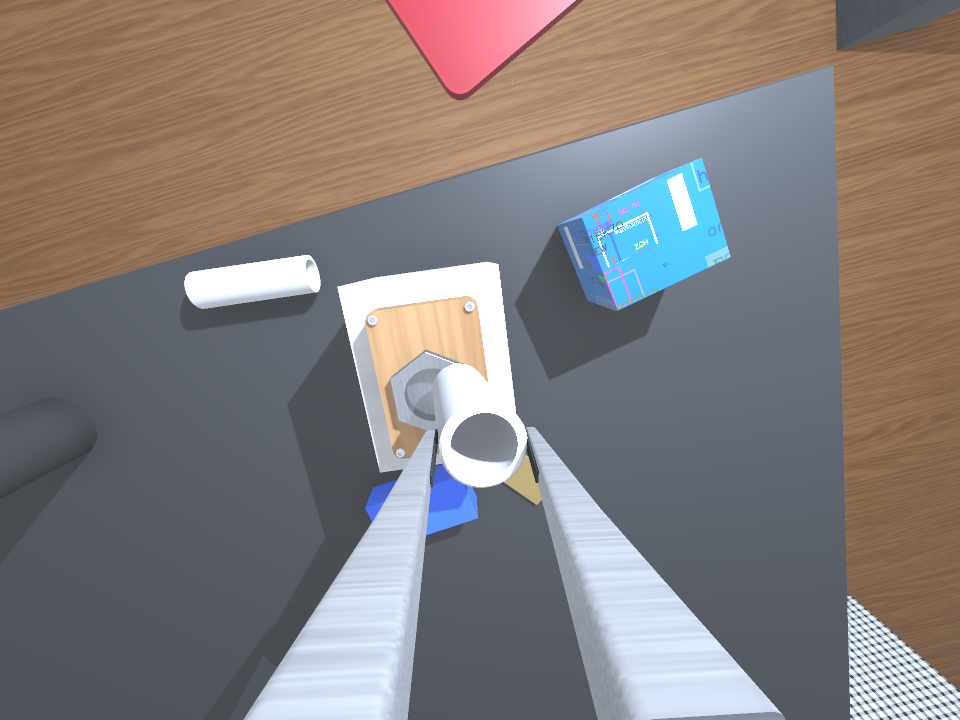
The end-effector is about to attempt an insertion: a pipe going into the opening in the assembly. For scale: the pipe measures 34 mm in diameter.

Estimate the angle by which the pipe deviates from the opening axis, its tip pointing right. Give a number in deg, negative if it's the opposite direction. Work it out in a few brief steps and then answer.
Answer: Tip at [458, 389]
50 mm back along its center line: [467, 408]
If it were straight, that would be at [457, 421]
The difference has a component of 8.0 px right
At about 1.92 px/mm, that's 8.0 / 1.92 = 4.2 mm
Its rear end leans asin(4.2 / 50) = 5° that way, so its tip points left
Answer: -5

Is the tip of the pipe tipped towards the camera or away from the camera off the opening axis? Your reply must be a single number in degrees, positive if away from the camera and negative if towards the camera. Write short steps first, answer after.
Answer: Tip at [458, 389]
50 mm back along its center line: [467, 408]
If it were straight, that would be at [457, 421]
The difference has a component of 13.2 px towards the camera
At about 1.79 px/mm, that's 13.2 / 1.79 = 7.4 mm
Its rear end leans asin(7.4 / 50) = 9° that way, so its tip points away from the camera
Answer: 9

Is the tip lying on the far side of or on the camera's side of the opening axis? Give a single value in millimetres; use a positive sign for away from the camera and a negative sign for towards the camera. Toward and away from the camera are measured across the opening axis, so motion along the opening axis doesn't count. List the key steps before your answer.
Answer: Tip at [458, 389], opening at [432, 395]
Gap along the axis ≈ 9.3 mm
Pushed straight in, it lands at [458, 385]
Its miss has a component of 13.2 px towards the camera
Scale that way ≈ 1.41 px/mm
Offset = 13.2 / 1.41 = 9.4 mm
Answer: -9.4
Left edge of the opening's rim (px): [404, 391]
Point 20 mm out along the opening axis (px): [430, 406]
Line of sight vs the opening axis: 21°
